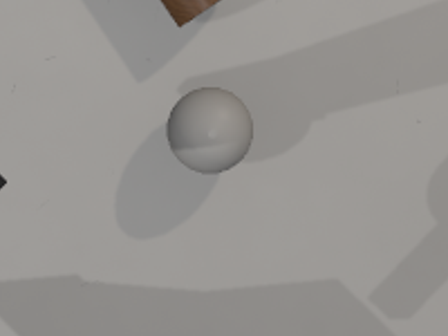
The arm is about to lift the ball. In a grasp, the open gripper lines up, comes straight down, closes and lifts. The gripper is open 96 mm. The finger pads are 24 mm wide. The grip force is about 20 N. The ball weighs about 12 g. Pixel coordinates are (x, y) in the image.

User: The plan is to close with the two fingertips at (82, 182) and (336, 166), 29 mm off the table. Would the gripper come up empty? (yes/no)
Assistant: yes
